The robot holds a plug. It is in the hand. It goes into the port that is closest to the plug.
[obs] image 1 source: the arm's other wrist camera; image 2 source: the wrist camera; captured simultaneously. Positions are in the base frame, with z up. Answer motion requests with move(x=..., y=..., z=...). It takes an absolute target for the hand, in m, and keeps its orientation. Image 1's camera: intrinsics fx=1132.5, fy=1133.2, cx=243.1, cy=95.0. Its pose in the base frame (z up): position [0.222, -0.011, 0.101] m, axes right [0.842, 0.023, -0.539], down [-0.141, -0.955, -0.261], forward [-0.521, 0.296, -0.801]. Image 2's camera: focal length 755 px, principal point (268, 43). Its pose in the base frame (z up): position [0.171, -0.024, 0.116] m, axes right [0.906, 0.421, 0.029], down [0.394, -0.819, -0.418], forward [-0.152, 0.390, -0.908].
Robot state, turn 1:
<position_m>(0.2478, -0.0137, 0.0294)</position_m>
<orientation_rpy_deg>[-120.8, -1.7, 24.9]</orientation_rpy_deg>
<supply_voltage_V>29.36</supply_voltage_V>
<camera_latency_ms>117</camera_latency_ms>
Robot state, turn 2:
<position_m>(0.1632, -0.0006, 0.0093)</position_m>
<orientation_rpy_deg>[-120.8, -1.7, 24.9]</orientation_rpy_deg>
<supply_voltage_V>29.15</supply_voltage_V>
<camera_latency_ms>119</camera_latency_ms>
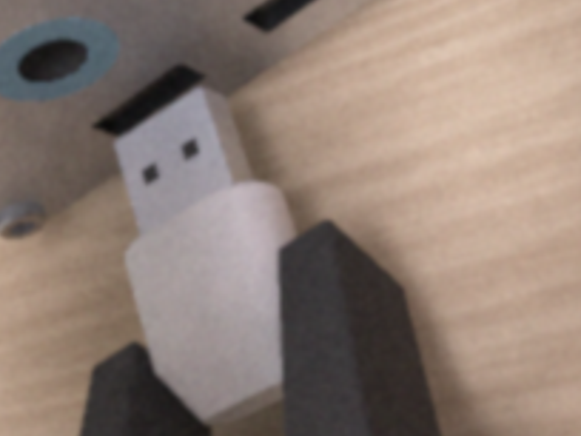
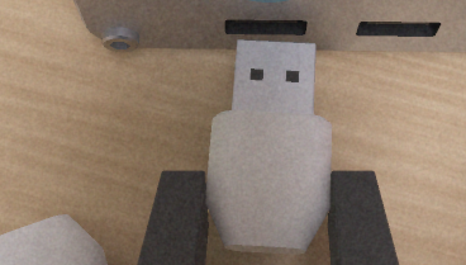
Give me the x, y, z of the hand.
(0.1632, -0.0006, 0.0093)
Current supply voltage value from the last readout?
29.15 V
